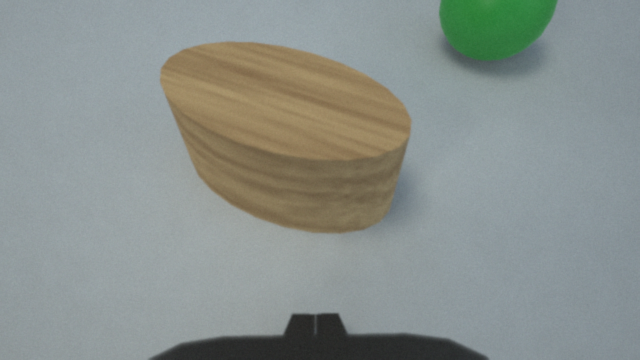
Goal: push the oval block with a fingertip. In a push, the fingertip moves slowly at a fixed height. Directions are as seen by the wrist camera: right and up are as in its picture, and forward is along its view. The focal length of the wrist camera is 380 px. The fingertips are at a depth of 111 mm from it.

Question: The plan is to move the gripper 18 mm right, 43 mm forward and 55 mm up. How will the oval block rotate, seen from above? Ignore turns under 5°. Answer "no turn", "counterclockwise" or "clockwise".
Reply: counterclockwise

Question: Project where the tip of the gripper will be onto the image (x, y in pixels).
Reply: (360, 151)

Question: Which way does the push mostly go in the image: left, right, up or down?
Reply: up
